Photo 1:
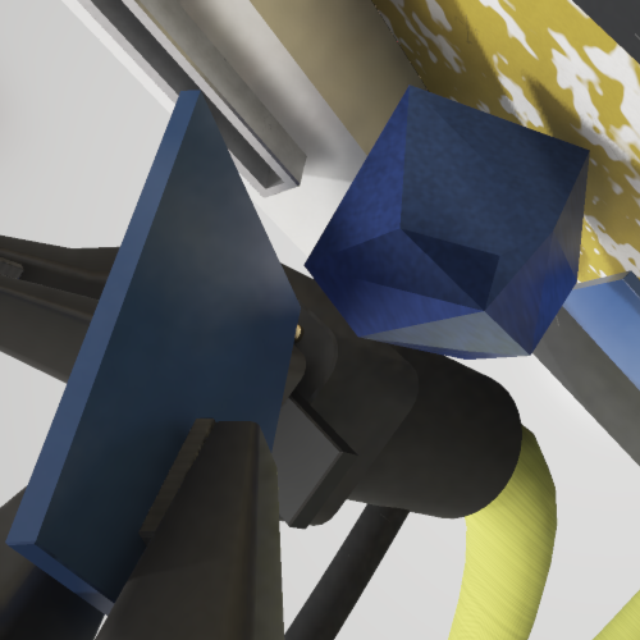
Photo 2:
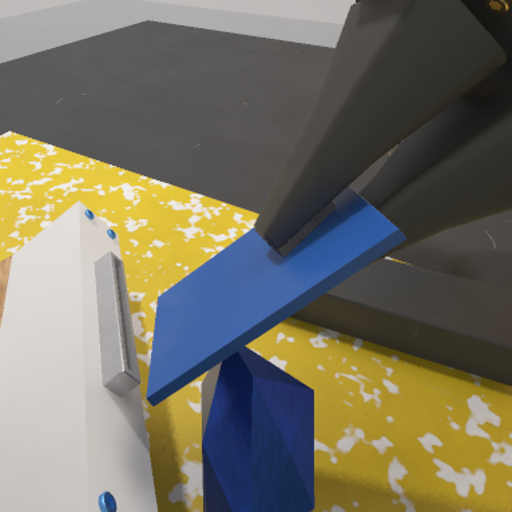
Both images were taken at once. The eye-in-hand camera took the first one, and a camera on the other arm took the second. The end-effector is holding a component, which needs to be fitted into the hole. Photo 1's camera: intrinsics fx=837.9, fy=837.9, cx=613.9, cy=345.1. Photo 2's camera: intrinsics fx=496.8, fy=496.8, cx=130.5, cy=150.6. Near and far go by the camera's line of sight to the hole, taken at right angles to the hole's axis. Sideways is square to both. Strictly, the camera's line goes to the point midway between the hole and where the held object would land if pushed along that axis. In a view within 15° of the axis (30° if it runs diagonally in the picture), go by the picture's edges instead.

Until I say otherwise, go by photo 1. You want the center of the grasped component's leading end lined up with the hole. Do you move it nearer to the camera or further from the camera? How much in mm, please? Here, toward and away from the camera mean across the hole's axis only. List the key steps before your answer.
Photo 1: leading end at (249, 213), hole at (171, 72)
Photo 2: leading end at (155, 343), hole at (123, 307)
Let g be the gap along the axis, d the offset away from photo 1's camera, and s the offset to the right in photo 1
s ≈ 16.2 mm
In photo 1 it looks 15.4 mm out along the axis: 0.65 g + 0.76 d - 0.06 s = 15.4
In photo 2 it looks 1.9 mm out along the axis: 0.91 g - 0.39 d - 0.09 s = 1.9
Solving: g = 9.5 mm, d = 13.5 mm
Answer: 13.5 mm nearer
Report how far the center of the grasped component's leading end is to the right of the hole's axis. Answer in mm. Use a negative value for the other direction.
16.2
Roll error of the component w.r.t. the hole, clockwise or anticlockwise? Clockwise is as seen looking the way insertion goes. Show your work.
Across its leading end, its midline runs from (240, 213) to (258, 213)
Matched to the hole, that would run from (242, 215) to (256, 211)
So it's rolled about 19° clockwise
Answer: Clockwise
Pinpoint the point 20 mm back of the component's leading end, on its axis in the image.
(223, 309)
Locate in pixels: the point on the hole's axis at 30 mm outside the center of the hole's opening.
(113, 214)
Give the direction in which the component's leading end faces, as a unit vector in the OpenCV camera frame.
[-0.07, -0.80, 0.60]
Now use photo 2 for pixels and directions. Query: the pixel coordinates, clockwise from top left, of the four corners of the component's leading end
(157, 297), (162, 303), (153, 407), (145, 398)
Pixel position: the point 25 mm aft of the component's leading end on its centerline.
(227, 292)
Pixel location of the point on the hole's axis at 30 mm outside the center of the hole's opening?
(197, 253)
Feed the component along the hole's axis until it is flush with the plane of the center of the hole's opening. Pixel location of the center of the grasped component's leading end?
(129, 361)
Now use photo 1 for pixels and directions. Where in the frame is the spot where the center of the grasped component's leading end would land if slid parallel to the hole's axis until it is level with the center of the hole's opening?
(260, 173)
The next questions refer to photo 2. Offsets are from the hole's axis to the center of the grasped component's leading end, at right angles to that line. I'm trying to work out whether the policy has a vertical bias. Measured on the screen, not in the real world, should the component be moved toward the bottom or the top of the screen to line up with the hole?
Top
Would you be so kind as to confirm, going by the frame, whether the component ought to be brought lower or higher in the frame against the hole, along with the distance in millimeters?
Higher, 13.5 mm
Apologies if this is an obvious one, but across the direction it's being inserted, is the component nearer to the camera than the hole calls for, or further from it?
nearer
